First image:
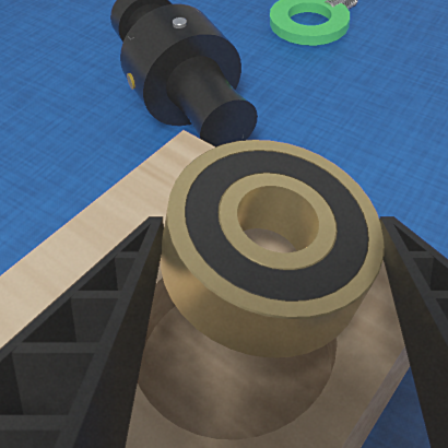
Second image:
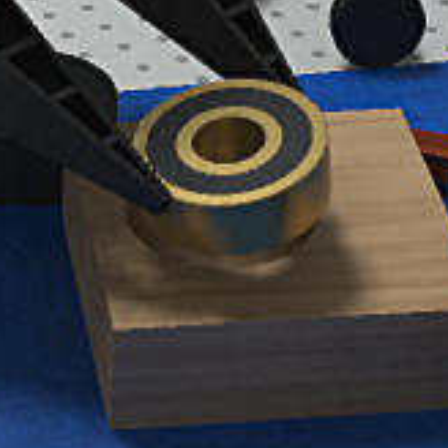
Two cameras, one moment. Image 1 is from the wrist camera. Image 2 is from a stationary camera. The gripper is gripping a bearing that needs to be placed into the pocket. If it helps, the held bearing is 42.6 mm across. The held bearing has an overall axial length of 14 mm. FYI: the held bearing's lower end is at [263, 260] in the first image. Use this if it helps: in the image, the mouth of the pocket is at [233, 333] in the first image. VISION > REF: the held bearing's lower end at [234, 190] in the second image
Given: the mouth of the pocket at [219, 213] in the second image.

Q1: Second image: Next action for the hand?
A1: Swing the bearing's back end 9° right and 8° away from the camera, pivoting on its leading end. Shift the bearing 2.9 mm left and 10.6 mm away from the camera. Then push it straight in.
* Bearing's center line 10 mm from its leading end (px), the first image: [273, 230]
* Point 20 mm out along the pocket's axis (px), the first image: [231, 277]
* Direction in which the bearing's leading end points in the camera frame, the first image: [-0.20, 0.71, 0.68]
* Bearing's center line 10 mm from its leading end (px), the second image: [230, 155]
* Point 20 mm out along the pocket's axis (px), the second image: [225, 137]
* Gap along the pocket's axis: 13.3 mm
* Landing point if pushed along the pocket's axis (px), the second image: [230, 240]
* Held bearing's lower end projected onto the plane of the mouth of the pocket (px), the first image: [262, 296]

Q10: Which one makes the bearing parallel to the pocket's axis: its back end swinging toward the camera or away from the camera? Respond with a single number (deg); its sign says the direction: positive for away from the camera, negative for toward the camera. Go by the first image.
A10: 2

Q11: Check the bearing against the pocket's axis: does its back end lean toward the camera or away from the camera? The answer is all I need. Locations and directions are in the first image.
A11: Toward
